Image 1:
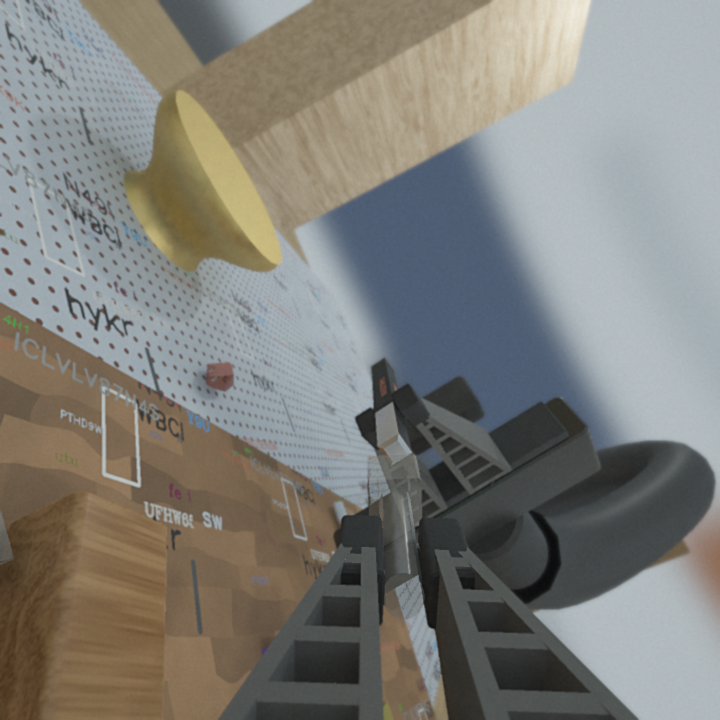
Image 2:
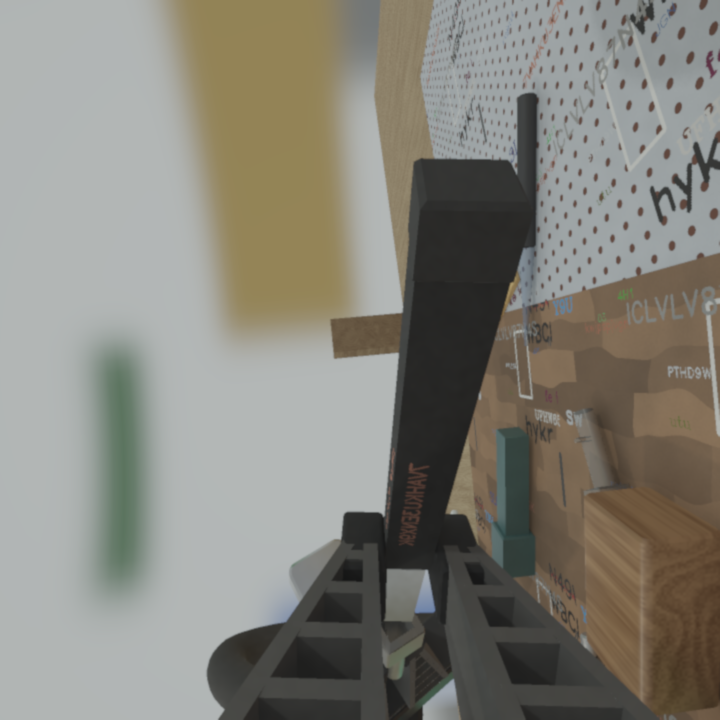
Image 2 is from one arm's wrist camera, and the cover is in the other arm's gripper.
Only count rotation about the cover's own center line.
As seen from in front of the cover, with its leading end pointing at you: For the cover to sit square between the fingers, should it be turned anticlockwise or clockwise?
Anticlockwise
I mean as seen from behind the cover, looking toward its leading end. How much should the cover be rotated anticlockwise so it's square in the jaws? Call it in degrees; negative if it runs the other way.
-5
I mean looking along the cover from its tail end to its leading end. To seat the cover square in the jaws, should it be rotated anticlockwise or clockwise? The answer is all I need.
Clockwise
